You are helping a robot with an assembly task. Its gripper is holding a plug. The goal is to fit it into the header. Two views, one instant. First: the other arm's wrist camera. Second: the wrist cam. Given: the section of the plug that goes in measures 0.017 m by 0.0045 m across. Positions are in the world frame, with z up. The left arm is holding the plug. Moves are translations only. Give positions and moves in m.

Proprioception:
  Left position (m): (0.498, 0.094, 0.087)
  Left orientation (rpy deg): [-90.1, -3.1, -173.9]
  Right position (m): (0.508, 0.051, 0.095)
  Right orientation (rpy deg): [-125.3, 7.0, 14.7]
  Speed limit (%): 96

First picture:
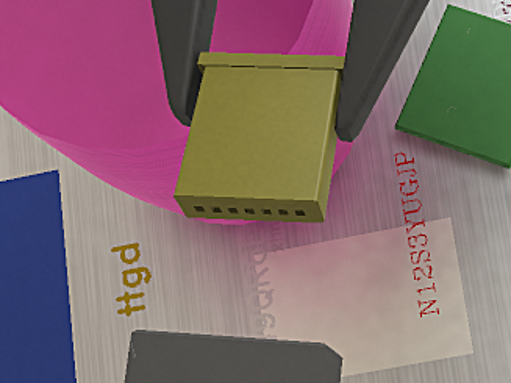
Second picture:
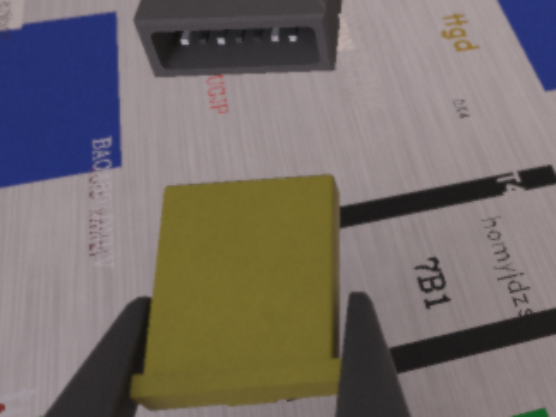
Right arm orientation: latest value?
[-125.3, 7.0, 14.7]
